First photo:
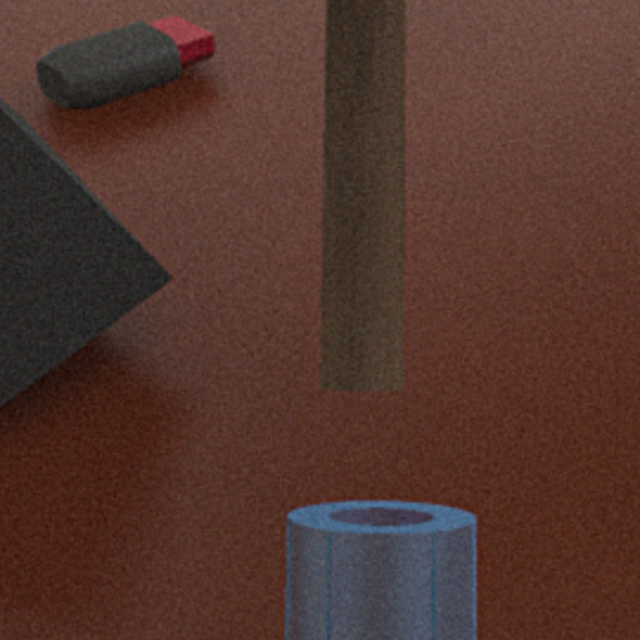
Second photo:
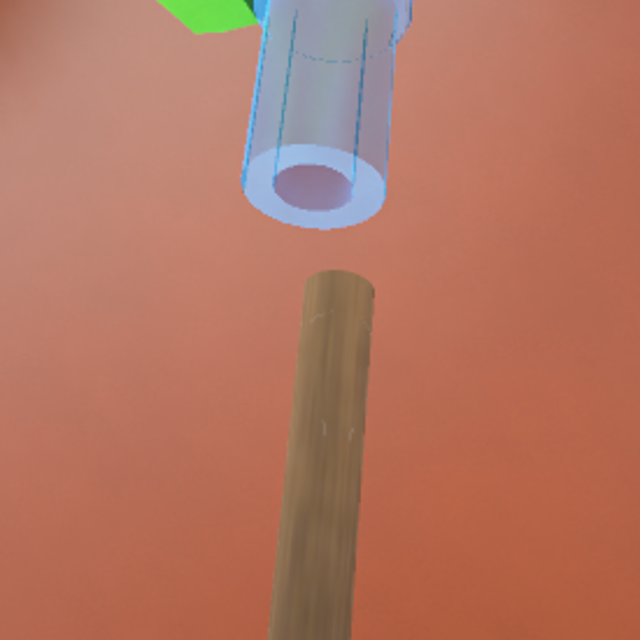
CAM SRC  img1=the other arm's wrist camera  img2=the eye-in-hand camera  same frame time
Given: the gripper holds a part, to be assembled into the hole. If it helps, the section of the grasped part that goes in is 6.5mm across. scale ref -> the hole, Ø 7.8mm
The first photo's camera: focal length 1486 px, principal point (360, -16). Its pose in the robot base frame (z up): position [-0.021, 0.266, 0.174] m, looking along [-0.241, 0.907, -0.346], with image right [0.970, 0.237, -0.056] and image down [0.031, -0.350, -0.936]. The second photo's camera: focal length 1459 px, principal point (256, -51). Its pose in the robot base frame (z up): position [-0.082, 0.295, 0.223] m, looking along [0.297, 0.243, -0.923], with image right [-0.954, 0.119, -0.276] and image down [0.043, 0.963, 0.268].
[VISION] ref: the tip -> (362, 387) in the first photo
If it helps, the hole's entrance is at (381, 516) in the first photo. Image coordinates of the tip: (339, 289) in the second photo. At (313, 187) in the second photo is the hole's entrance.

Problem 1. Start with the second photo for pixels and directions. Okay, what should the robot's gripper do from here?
Move the part 3 mm to the left and 3 mm toward the viewer. Then push it straight in.
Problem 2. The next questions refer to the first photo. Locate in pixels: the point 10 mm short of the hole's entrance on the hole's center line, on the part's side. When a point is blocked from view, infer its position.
(382, 376)
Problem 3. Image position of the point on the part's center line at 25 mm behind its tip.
(365, 66)
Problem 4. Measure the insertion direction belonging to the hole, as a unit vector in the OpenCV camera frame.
[-0.01, 0.98, -0.18]
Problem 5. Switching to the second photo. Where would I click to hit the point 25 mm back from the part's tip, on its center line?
(315, 561)
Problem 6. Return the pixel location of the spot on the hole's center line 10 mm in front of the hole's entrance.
(303, 279)
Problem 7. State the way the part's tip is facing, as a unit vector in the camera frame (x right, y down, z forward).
[0.12, -0.72, 0.69]
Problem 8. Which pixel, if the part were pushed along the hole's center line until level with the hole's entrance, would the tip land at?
(346, 209)
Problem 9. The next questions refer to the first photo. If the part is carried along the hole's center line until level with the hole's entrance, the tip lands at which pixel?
(360, 506)
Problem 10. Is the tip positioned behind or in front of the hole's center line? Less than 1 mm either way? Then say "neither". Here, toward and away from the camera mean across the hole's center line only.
Behind
